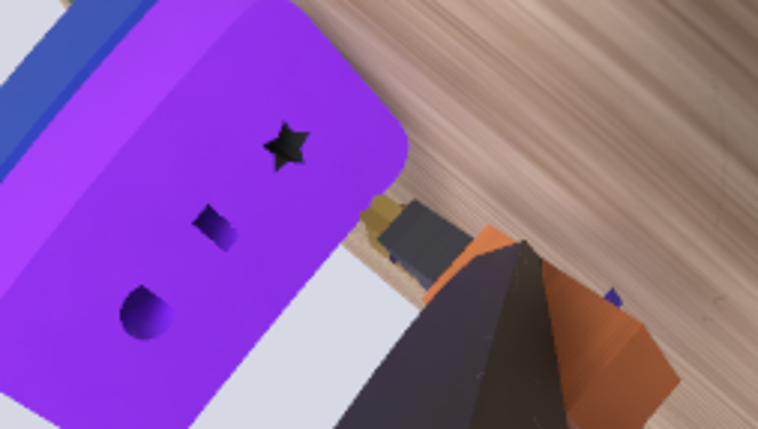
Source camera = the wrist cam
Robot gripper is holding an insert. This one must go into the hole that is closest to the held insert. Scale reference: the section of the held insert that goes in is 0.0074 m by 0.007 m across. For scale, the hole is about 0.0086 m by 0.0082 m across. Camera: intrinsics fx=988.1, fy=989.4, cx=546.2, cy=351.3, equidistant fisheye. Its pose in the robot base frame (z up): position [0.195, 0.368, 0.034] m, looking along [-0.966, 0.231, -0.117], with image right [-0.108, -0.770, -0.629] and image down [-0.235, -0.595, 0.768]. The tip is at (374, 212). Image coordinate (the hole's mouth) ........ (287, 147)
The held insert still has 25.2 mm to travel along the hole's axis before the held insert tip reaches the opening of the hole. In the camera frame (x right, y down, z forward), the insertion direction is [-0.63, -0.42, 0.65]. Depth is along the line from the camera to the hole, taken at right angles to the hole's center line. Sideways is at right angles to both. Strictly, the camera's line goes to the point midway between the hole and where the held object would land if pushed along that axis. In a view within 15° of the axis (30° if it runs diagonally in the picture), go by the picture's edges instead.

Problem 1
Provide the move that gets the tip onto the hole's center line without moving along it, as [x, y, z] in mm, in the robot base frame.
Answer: [2.2, 1.1, -1.0]

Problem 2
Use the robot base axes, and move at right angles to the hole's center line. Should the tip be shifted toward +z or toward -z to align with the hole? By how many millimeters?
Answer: -z, 1.0 mm

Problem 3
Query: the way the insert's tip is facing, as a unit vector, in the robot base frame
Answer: [-0.41, 0.91, -0.03]

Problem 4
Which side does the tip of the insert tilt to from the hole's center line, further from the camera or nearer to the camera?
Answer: nearer

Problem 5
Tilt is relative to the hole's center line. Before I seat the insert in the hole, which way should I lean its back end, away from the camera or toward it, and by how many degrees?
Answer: Toward the camera, by 2 degrees.

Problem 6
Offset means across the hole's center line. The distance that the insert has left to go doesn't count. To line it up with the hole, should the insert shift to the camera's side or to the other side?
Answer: the camera's side

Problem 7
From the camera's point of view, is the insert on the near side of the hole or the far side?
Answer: The far side.

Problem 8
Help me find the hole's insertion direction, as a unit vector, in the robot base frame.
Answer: [-0.46, 0.89, 0.00]
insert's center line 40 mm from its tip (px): (566, 352)
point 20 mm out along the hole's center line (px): (349, 185)
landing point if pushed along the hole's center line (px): (292, 161)
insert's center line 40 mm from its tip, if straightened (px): (566, 334)
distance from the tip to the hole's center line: 2.7 mm
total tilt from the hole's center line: 3°
